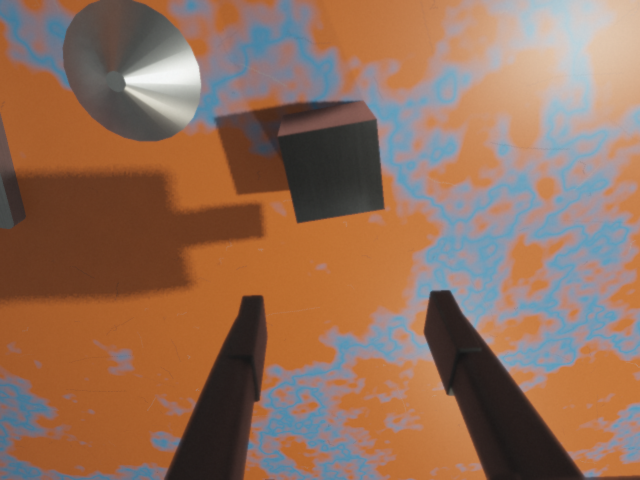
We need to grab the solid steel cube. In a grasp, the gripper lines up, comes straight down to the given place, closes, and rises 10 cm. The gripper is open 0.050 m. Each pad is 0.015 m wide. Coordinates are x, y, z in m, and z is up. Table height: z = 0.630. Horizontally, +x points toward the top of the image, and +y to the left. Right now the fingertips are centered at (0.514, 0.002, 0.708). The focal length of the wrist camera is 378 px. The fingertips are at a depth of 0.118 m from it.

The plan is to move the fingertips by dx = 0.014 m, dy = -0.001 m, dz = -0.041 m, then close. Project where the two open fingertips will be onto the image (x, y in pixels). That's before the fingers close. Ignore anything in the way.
(276, 215) and (405, 213)

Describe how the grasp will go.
The fingers miss it, and close on air.

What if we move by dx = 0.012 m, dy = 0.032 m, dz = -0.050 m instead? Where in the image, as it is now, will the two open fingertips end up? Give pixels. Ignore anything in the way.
(196, 212) and (319, 210)

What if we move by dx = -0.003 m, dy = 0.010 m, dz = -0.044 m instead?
(251, 250) and (371, 247)
